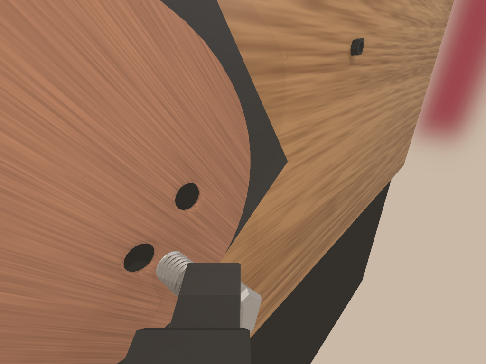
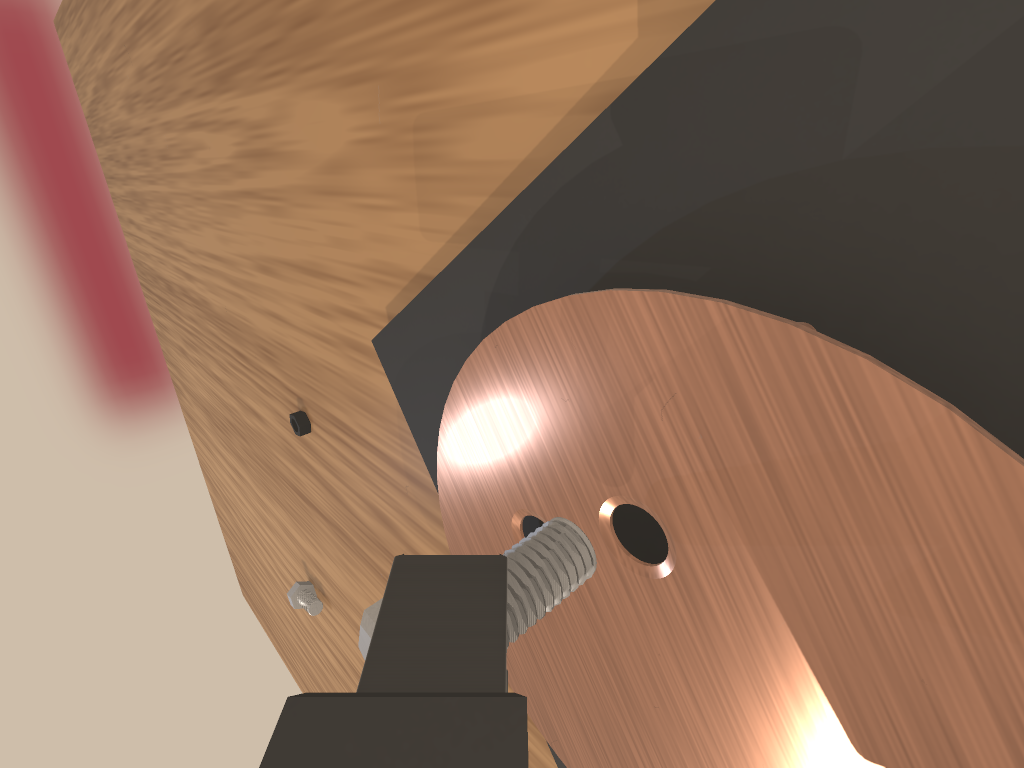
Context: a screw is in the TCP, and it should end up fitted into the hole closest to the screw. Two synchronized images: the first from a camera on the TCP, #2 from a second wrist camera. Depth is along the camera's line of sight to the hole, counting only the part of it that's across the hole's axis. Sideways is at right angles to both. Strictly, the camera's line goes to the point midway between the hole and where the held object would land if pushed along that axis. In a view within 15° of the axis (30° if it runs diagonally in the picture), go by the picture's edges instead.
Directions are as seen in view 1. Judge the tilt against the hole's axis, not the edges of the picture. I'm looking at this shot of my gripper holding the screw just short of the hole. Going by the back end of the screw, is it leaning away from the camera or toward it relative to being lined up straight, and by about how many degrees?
Toward the camera, 2°

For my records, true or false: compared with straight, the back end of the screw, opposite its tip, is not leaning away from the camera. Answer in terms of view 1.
True

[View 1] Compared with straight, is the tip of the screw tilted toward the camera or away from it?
The tip is tilted 2° away from the camera.

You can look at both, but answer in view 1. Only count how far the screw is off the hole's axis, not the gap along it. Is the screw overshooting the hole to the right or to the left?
right

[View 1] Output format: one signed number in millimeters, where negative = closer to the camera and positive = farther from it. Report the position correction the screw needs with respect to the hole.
-3

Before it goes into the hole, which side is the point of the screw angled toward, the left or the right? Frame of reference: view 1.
It's angled toward the left.

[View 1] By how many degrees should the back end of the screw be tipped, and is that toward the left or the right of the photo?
3°, toward the left.
